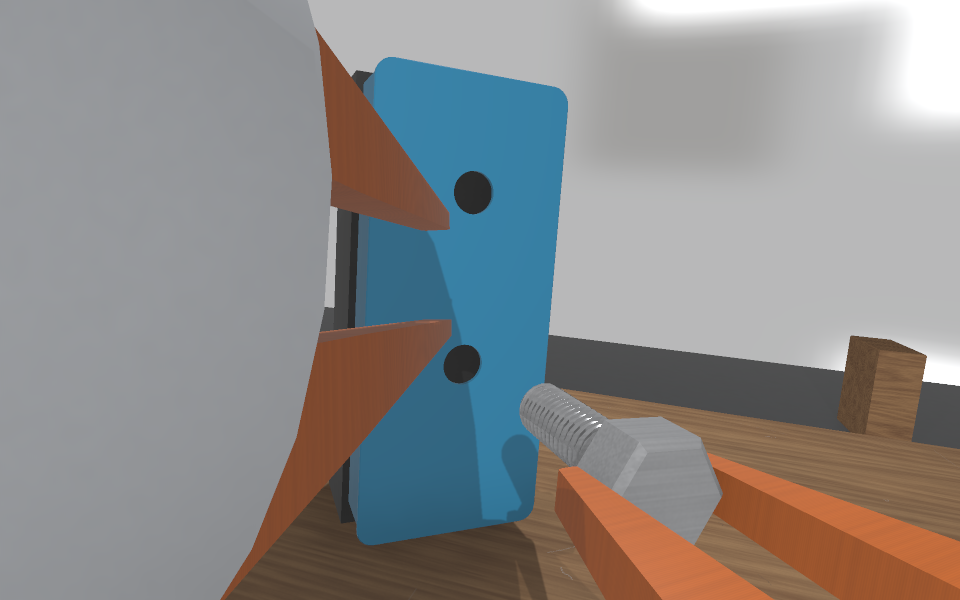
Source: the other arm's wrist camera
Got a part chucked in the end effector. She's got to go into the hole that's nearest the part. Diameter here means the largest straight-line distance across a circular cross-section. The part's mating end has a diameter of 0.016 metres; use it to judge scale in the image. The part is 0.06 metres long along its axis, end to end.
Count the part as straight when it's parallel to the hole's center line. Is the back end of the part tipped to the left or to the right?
left

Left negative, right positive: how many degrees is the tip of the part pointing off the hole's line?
5°

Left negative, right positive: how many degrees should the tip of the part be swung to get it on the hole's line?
-5°

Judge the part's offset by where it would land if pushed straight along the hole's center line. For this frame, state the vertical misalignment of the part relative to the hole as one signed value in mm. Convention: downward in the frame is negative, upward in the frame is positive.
+4.6 mm

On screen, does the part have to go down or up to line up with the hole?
Down

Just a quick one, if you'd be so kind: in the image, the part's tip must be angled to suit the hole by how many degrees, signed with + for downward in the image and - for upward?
-2°
